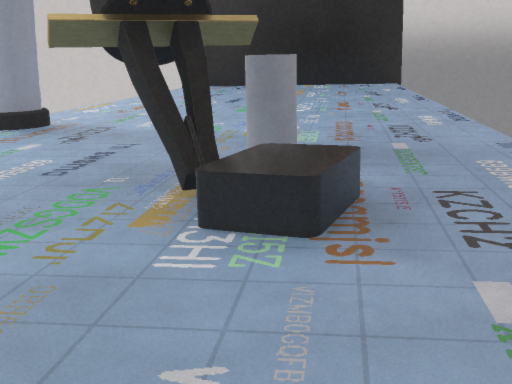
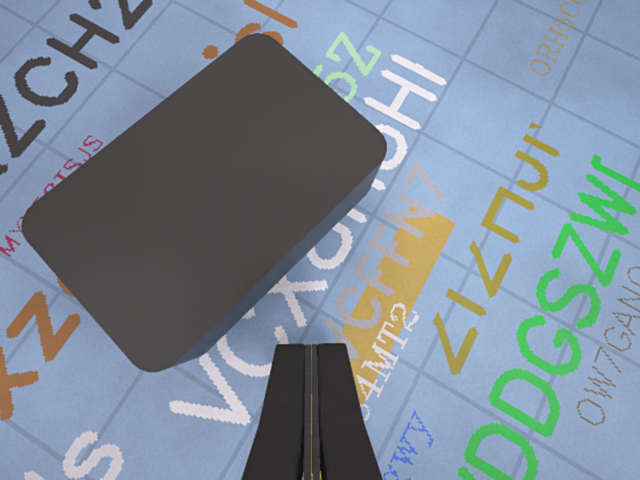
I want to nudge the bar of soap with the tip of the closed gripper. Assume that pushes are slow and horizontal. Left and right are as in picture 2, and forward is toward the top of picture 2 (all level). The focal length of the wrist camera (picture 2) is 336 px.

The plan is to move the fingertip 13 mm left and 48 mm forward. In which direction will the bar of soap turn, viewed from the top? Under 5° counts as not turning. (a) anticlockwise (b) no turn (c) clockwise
a

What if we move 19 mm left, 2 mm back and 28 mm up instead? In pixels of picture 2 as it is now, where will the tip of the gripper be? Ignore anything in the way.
(219, 392)

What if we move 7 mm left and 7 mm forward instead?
(288, 339)

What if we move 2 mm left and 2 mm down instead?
(303, 361)
